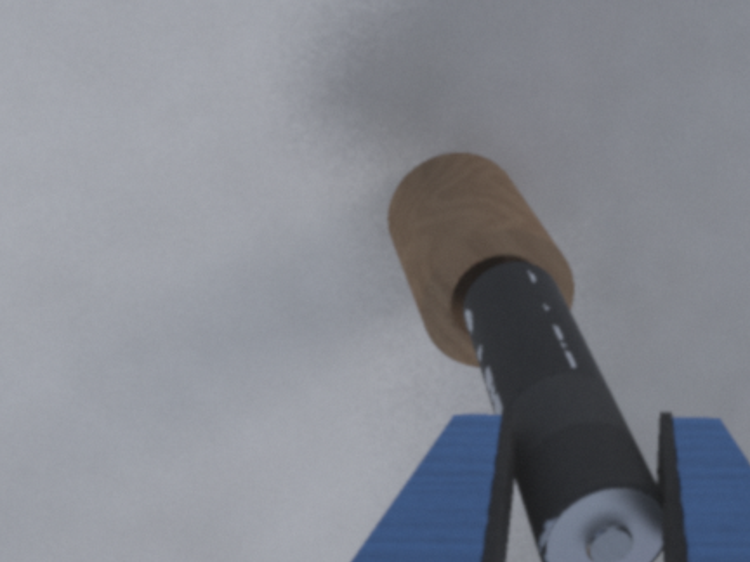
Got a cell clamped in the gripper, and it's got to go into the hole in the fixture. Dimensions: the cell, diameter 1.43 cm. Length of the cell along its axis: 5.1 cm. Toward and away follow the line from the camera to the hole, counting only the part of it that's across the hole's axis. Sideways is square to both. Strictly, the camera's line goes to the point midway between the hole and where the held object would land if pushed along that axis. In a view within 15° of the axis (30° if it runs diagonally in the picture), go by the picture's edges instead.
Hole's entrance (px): [499, 300]
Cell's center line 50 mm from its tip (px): [607, 539]
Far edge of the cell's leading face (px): [531, 340]
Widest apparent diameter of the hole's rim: 98 px
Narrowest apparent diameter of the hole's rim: 82 px
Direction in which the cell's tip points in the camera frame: [-0.26, -0.42, 0.87]
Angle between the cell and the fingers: 16°
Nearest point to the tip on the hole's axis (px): [512, 324]
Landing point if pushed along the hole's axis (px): [499, 281]
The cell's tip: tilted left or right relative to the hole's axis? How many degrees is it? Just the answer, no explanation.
Right, 3°
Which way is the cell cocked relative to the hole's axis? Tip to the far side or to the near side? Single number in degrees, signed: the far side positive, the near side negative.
2
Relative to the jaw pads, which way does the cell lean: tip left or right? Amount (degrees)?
Left, 16°
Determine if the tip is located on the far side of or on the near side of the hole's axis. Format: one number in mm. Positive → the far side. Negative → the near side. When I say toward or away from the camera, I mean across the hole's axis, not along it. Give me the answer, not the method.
-3.1
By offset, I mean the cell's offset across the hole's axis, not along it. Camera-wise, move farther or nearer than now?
Farther
